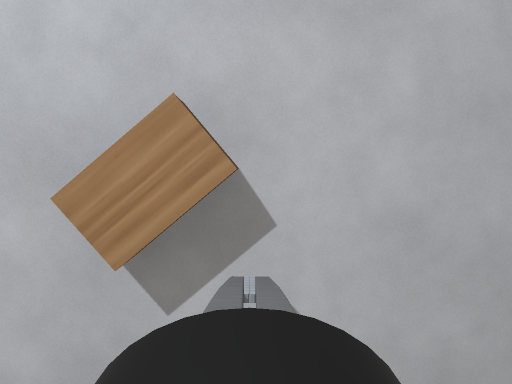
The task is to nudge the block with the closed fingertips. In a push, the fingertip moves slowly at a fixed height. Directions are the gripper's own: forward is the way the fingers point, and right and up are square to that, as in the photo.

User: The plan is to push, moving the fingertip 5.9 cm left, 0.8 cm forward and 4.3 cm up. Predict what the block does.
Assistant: It slides, and turns clockwise by about 45° (seen from above).

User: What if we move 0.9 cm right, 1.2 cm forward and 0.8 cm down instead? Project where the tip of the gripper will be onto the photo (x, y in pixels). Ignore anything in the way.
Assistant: (267, 282)

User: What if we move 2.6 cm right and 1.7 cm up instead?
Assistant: (307, 245)

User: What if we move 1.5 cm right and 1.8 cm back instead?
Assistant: (286, 303)

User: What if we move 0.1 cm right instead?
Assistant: (252, 280)

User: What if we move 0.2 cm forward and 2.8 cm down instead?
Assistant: (249, 330)
